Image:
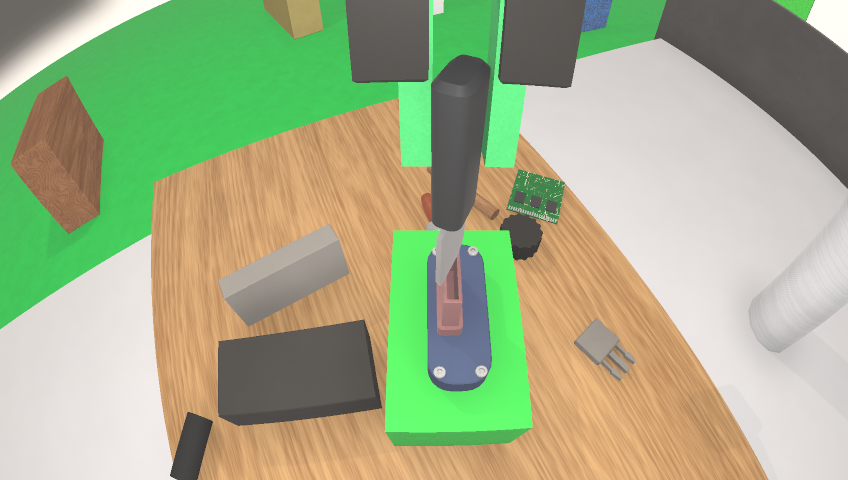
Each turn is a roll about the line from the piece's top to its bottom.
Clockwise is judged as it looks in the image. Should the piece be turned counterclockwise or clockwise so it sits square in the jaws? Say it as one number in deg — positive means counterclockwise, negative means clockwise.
25
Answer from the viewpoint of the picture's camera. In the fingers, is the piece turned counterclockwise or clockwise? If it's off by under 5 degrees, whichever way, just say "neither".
Clockwise
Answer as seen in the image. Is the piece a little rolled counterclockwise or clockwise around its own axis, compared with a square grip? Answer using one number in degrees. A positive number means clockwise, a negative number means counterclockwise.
25
